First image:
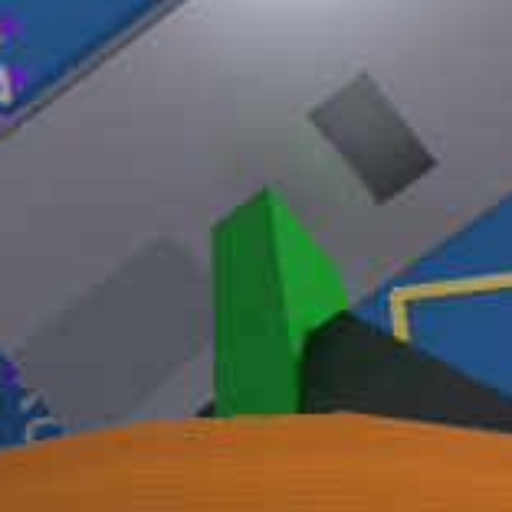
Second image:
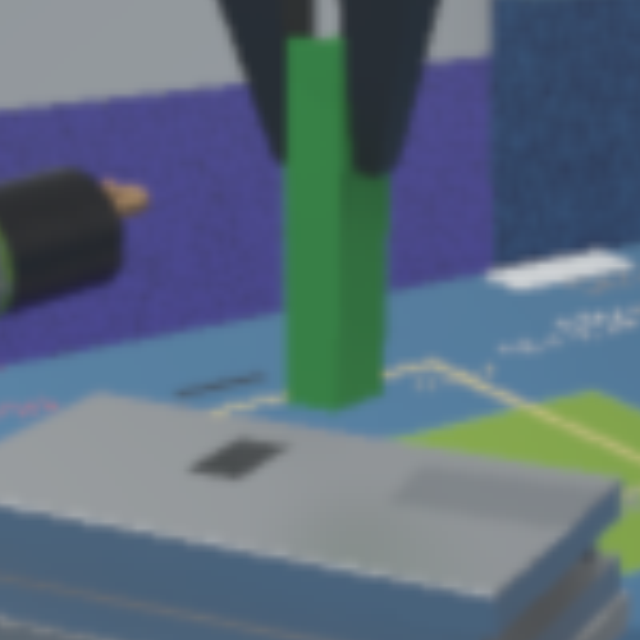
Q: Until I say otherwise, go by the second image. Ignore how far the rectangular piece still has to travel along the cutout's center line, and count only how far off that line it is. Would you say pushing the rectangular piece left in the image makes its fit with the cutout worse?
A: No
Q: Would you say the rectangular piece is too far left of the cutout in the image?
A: No
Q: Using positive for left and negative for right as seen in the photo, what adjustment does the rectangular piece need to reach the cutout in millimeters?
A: +17.1 mm
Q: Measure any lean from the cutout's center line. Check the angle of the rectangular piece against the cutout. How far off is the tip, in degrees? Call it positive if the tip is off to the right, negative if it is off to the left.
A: -4.4°
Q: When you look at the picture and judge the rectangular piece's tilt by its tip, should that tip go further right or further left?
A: The tip should go further right.
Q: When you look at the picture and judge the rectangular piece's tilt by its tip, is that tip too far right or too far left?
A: The tip is too far left.
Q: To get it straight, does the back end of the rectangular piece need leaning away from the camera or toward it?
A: Toward the camera
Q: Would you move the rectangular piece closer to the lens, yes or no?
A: No
